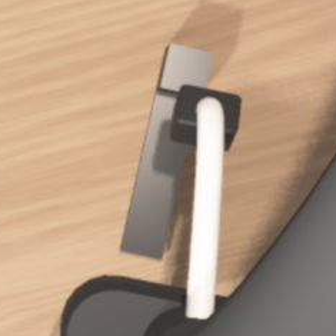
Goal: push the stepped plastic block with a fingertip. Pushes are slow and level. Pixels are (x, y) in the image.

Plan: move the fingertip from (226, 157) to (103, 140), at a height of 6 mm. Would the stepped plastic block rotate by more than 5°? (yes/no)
yes
